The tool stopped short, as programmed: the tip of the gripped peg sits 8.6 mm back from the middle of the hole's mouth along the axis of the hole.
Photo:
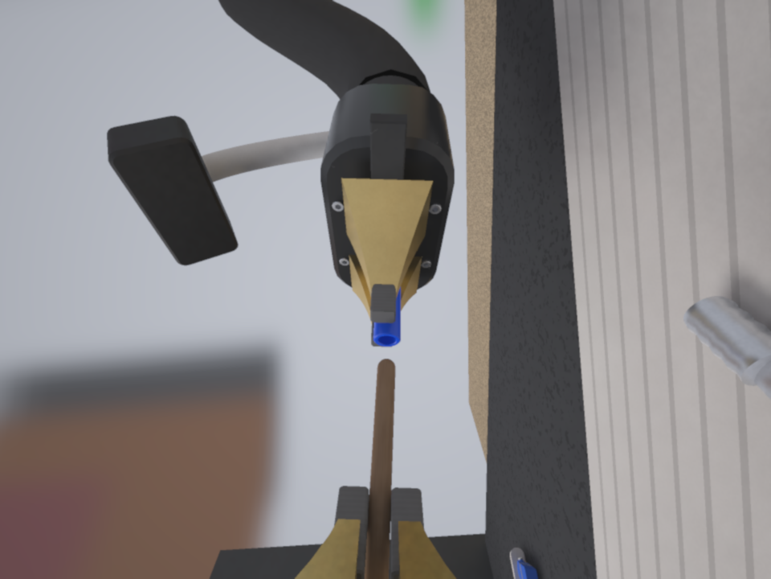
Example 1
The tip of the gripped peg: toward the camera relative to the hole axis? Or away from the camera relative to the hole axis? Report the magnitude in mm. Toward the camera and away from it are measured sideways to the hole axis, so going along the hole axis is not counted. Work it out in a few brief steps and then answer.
Tip at [386, 359], hole at [387, 340]
Gap along the axis ≈ 8.6 mm
Pushed straight in, it lands at [387, 337]
Its miss has a component of 3.6 px toward the camera
Scale that way ≈ 1.39 px/mm
Offset = 3.6 / 1.39 = 2.6 mm
Final answer: toward, 2.6 mm

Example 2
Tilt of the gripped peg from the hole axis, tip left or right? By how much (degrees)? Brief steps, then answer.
Tip at [386, 359]
50 mm back along its center line: [378, 541]
If it were straight, that would be at [382, 542]
The difference has a component of 4.3 px left
At about 3.92 px/mm, that's 4.3 / 3.92 = 1.1 mm
Its back end leans asin(1.1 / 50) = 1° that way, so its tip points right
Final answer: right, 1 degree

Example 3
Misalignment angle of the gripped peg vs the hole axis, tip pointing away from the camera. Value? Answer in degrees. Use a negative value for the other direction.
-5
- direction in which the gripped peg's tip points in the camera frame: [0.05, -0.84, 0.54]
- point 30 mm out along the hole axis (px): [384, 427]
